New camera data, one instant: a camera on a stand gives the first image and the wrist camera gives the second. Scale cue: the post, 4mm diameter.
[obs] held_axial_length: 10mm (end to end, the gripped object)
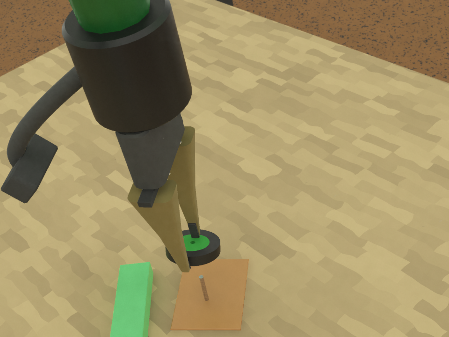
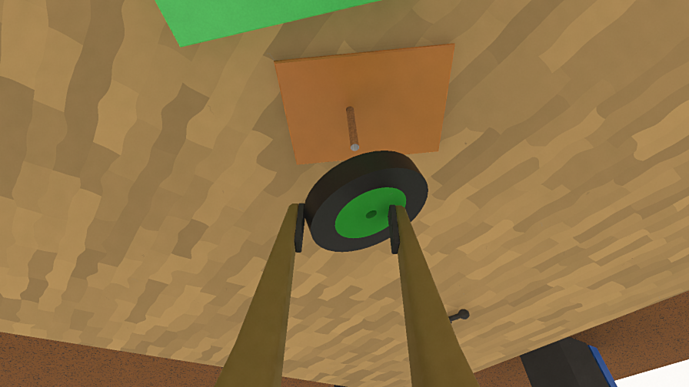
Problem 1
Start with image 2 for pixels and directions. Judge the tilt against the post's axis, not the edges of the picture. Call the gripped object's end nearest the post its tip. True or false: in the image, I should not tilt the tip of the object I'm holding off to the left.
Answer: True
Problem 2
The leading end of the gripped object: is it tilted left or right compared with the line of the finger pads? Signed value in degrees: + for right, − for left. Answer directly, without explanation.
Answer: -21
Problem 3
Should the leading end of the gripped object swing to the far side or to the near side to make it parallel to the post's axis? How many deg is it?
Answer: 6° to the far side
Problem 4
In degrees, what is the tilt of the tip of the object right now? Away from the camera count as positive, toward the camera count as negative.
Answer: -6°
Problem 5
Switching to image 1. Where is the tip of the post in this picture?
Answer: [201, 276]
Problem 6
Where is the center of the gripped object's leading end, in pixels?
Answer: [193, 252]
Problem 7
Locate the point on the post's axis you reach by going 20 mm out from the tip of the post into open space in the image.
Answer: [197, 261]
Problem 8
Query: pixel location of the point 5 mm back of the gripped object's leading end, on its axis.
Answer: [192, 247]
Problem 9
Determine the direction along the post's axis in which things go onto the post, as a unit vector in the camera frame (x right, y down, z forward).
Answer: [0.15, 0.76, 0.63]
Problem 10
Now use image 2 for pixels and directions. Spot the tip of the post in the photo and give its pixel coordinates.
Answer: [354, 147]
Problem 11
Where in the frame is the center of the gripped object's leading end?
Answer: [361, 195]
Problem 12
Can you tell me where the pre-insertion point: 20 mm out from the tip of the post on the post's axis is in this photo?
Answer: [358, 177]
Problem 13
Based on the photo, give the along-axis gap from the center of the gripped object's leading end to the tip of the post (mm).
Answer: 32.3
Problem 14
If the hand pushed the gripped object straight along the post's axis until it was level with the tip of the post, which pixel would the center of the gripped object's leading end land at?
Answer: [354, 144]
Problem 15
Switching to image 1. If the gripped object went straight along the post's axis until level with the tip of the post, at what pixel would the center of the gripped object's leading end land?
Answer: [199, 276]
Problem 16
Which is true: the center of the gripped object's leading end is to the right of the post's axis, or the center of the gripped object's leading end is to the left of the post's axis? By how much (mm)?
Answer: 1.5 mm left
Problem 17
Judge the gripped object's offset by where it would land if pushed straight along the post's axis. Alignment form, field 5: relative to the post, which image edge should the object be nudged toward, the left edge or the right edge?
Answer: Right edge
